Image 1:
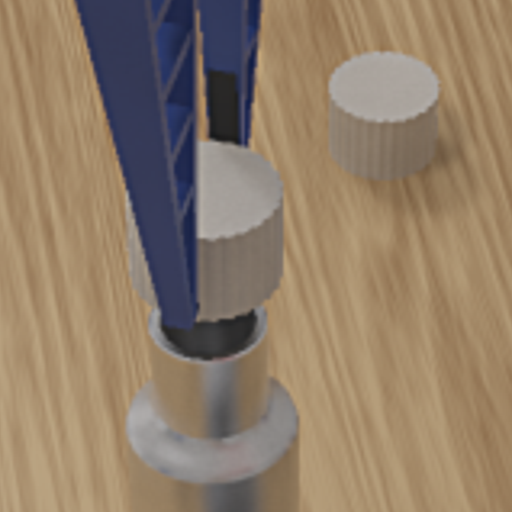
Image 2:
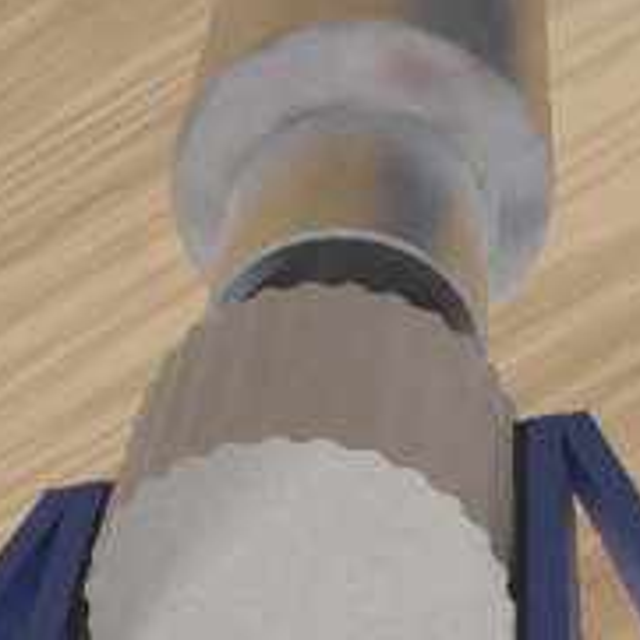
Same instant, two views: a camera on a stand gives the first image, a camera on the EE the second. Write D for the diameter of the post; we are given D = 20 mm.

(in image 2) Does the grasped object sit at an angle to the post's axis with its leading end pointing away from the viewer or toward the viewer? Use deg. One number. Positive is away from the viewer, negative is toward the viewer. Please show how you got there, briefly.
Leading end at (330, 450)
10 mm back along its center line: (312, 550)
If it were straight, that would be at (319, 549)
The difference has a component of 1.1 px away from the viewer
At about 13.74 px/mm, that's 1.1 / 13.74 = 0.1 mm
Its back end leans asin(0.1 / 10) = 1° that way, so its leading end points toward the viewer
Final answer: -1
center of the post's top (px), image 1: (208, 319)
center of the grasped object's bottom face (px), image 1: (206, 270)
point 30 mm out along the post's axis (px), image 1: (202, 176)
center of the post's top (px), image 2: (342, 358)
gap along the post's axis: 10.6 mm
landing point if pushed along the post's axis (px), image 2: (341, 359)
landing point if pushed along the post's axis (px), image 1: (208, 319)
